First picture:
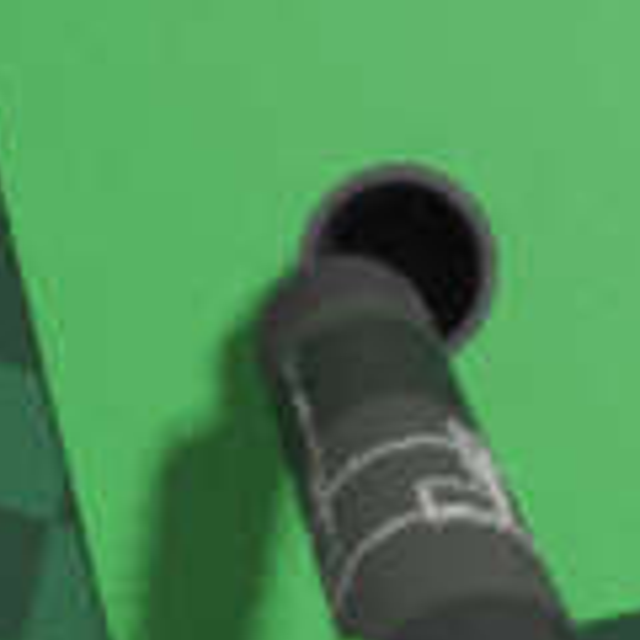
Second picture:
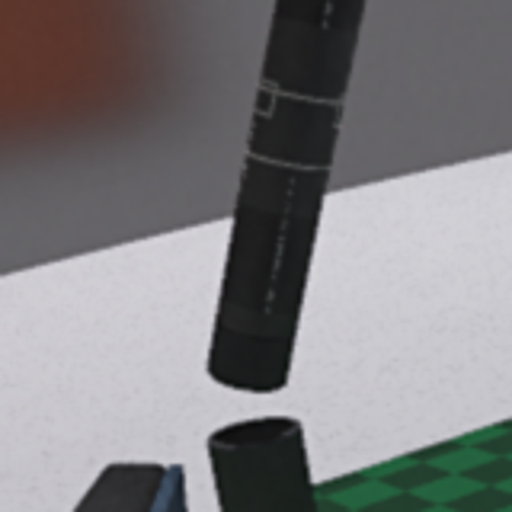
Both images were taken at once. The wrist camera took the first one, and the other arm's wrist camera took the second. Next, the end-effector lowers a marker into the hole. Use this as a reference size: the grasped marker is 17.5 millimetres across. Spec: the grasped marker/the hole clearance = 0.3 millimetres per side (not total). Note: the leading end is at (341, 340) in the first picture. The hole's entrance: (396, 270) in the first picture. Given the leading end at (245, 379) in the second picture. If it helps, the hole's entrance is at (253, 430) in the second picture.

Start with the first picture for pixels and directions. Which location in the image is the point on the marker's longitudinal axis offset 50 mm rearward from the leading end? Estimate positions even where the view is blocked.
(422, 555)
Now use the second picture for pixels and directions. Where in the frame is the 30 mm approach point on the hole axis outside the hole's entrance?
(229, 296)
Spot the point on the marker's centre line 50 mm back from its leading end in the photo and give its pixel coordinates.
(291, 144)
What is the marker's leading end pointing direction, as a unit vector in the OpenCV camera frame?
[-0.21, 0.93, 0.29]
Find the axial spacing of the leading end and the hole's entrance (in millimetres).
13 mm
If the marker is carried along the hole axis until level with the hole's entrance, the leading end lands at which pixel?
(257, 440)
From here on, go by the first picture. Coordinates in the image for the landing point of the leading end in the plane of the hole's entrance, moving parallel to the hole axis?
(349, 334)
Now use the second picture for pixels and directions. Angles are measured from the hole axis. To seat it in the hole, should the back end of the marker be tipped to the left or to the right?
left
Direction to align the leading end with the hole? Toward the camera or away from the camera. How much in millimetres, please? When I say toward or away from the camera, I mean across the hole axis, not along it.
Away, 8 mm
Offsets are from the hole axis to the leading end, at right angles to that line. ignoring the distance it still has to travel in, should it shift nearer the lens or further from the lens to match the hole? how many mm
further from the lens, 8 mm
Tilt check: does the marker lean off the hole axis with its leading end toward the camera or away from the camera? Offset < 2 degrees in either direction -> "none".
Away
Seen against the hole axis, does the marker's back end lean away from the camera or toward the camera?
Toward
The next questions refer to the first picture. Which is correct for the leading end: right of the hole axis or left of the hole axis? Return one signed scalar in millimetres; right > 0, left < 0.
-5
